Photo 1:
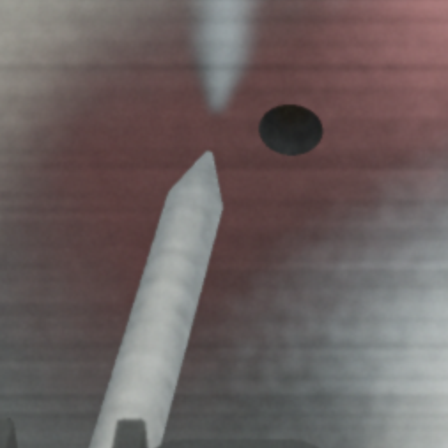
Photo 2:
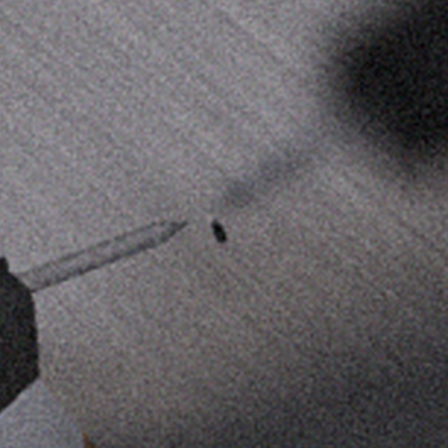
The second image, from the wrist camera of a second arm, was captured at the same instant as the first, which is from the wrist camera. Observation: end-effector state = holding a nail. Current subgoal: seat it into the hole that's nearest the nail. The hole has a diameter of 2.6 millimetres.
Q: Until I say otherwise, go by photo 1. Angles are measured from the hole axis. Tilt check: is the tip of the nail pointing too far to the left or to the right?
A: right
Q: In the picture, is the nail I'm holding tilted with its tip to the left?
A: No
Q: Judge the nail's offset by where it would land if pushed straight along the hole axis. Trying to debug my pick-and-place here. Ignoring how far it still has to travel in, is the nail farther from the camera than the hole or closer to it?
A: Farther
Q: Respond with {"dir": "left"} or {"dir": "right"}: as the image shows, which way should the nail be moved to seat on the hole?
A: {"dir": "right"}
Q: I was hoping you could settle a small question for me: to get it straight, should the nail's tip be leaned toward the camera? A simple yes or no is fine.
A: Yes
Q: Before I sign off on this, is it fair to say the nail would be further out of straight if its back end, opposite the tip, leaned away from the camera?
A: No
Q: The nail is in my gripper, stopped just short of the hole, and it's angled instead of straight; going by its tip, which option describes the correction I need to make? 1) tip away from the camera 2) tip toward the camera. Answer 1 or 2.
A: 2
